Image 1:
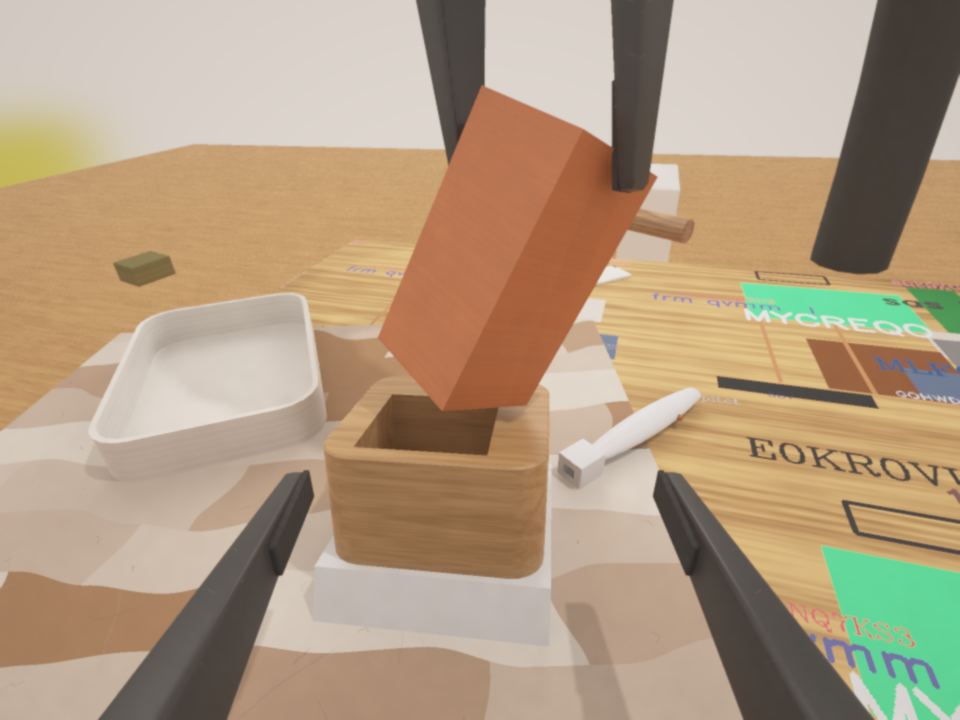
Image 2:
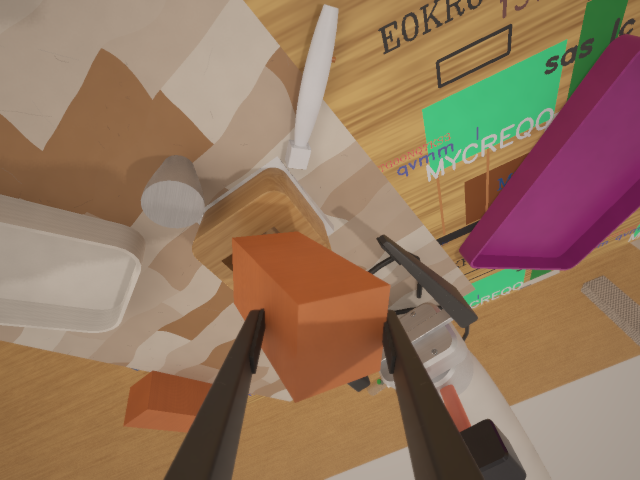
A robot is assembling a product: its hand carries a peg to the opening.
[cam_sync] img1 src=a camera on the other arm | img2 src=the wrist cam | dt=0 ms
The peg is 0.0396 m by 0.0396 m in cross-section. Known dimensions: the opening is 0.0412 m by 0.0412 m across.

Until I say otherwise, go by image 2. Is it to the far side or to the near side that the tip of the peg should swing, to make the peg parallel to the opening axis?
Near side
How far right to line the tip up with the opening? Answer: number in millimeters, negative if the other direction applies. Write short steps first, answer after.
Tip at (266, 266), opening at (268, 265)
Gap along the axis ≈ 14.7 mm
Pushed straight in, it lands at (266, 252)
Its miss has a component of 1.4 px left
Scale that way ≈ 1.59 px/mm
Offset = 1.4 / 1.59 = 0.9 mm
Answer: 0.9
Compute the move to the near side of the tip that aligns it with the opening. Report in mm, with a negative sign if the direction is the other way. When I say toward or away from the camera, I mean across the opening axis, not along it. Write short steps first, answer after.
Image 2: tip at (266, 266), opening at (268, 265)
Image 1: tip at (453, 372), opening at (433, 421)
Let g be the gap along the axis, d the offset away from image 2's camera, and s the offset to the right in image 2
s ≈ -0.9 mm
In image 2 it looks 0.8 mm out along the axis: 0.6 g + 0.8 d = 0.8
In image 1 it looks 16.2 mm out along the axis: 0.9 g - 0.27 d - 0.34 s = 16.2
Solving: g = 14.7 mm, d = -10.0 mm
Answer: -10.0
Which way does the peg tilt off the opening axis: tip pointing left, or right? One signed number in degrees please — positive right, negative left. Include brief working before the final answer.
Tip at (266, 266)
50 mm back along its center line: (304, 303)
If it were straight, that would be at (265, 332)
The difference has a component of 38.6 px right
At about 2.19 px/mm, that's 38.6 / 2.19 = 17.6 mm
Its back end leans asin(17.6 / 50) = 21° that way, so its tip points left
Answer: -21
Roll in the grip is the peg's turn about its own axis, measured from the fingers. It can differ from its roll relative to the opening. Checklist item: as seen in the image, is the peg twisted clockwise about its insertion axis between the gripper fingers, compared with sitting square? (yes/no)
Yes
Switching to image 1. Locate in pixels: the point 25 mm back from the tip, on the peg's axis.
(484, 309)
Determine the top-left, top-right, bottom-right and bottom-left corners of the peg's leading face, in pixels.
(377, 337), (461, 343), (526, 405), (442, 411)
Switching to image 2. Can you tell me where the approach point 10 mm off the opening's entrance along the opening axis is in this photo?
(267, 274)
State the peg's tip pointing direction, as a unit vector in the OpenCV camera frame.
[-0.49, -0.27, 0.83]
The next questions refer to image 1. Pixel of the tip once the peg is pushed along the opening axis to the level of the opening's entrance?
(454, 411)
